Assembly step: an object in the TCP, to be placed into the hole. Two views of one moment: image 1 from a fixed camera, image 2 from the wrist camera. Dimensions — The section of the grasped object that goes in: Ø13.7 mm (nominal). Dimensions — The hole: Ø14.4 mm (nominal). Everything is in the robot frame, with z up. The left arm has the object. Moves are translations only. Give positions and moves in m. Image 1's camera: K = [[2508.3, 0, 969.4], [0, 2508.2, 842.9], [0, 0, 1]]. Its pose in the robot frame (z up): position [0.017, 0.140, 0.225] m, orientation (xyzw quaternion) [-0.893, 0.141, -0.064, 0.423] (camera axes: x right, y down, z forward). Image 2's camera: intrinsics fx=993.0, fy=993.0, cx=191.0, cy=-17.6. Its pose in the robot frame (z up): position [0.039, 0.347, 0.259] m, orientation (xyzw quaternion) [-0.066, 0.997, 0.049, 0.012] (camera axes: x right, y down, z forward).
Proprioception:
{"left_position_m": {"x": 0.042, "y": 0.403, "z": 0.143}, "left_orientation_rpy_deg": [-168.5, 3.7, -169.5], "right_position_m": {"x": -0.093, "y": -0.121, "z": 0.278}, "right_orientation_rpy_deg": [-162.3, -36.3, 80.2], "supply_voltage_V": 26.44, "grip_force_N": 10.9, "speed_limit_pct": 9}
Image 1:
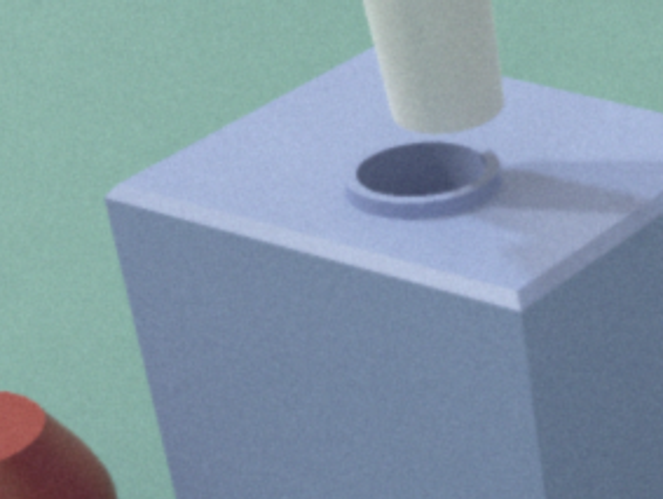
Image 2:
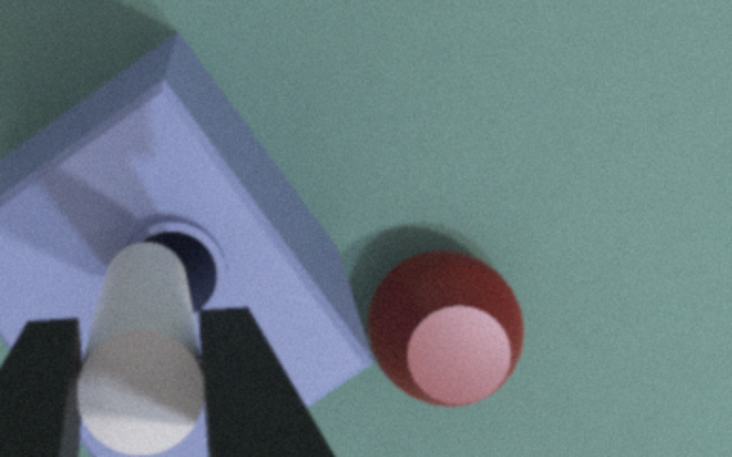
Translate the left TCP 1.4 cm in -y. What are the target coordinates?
{"x": 0.042, "y": 0.389, "z": 0.143}
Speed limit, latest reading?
9%
